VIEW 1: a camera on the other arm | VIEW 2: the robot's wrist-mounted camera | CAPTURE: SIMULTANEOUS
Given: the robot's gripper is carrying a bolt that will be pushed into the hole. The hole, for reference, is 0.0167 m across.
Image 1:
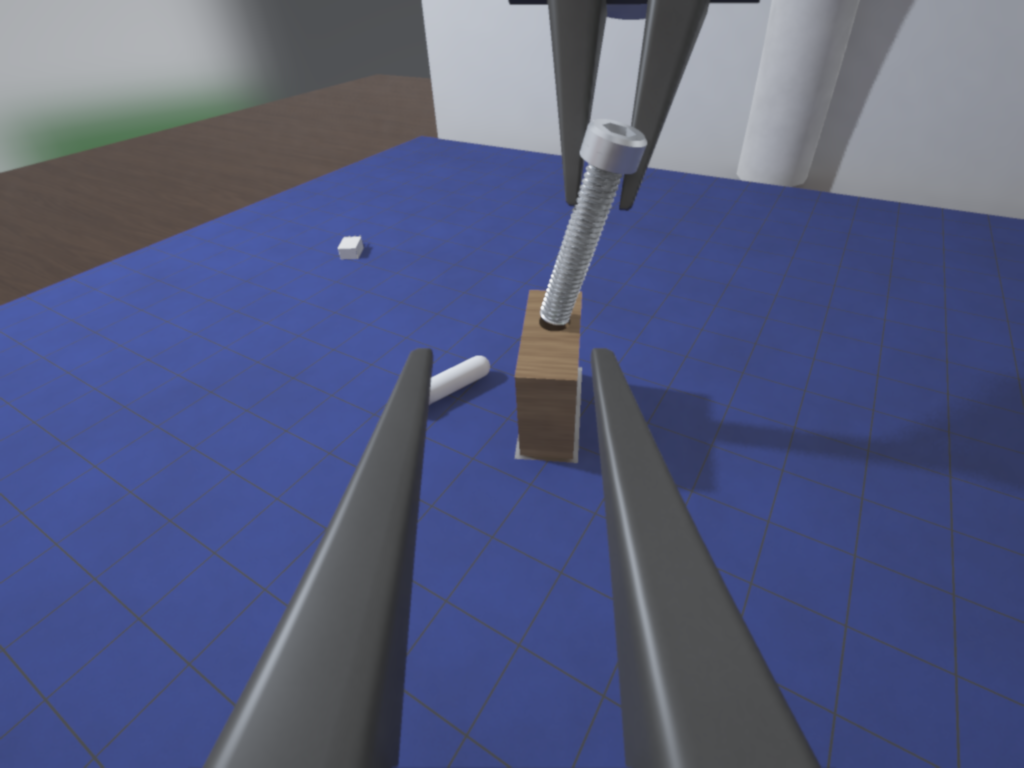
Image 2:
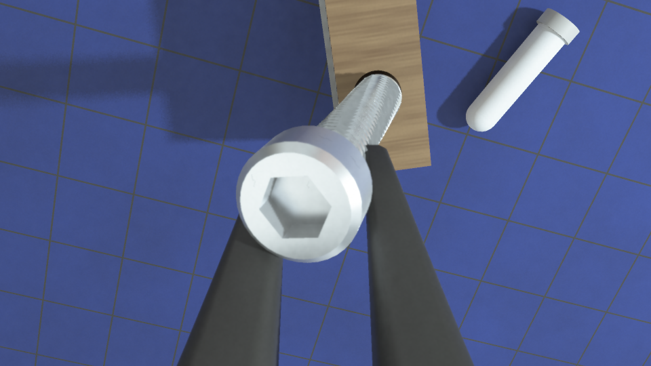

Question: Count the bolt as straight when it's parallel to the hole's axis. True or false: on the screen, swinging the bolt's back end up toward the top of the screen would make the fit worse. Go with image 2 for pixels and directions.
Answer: False

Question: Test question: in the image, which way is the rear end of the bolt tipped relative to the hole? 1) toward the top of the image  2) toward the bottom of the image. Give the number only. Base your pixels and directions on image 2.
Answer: 2

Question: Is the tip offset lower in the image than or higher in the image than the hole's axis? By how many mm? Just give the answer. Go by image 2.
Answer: 0 mm

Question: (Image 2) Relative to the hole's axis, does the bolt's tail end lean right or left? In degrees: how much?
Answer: left, 14.7°

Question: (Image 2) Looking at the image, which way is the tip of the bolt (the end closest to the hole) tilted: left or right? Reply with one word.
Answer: right

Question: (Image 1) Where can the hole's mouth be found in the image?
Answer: [554, 321]

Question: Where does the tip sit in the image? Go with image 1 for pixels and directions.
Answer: [554, 316]

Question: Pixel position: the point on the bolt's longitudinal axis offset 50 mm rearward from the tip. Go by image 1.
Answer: [584, 229]

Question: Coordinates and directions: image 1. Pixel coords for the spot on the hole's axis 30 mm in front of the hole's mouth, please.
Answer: [555, 272]

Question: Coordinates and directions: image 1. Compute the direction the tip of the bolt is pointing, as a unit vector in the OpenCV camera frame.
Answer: [-0.22, 0.70, 0.68]

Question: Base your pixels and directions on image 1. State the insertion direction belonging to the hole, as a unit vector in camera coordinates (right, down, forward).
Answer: [0.05, 0.70, 0.71]

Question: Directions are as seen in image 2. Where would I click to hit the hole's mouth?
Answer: [377, 94]

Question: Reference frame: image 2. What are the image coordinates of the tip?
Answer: [379, 96]

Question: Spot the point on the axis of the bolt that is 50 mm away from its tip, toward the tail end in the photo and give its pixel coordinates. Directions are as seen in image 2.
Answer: [346, 139]

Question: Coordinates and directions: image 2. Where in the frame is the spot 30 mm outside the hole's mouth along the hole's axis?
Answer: [386, 108]

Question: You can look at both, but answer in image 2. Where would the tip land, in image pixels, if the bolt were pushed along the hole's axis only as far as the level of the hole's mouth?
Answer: [378, 95]

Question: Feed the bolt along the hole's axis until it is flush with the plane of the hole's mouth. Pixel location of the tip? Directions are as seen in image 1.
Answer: [554, 321]
